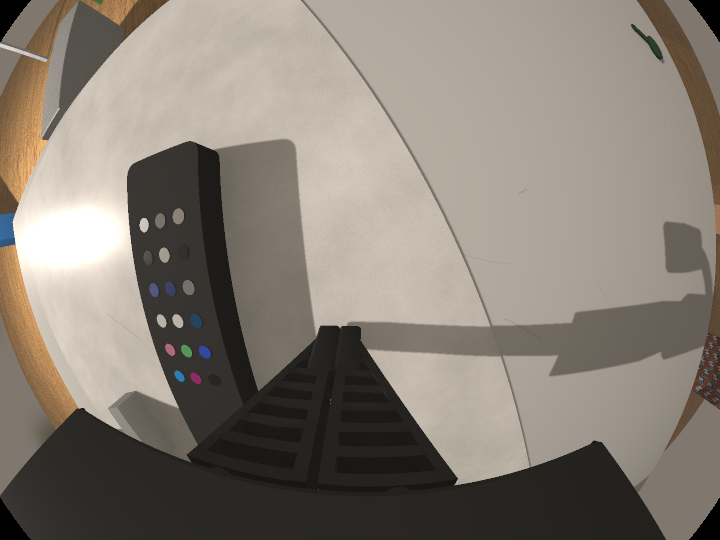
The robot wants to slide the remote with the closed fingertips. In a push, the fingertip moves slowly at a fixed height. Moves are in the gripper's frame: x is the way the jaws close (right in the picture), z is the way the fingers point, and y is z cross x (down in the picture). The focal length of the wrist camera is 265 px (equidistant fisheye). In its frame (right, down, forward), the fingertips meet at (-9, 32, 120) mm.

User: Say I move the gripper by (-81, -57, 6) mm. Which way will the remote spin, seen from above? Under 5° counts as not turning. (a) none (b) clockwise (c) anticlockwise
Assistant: c
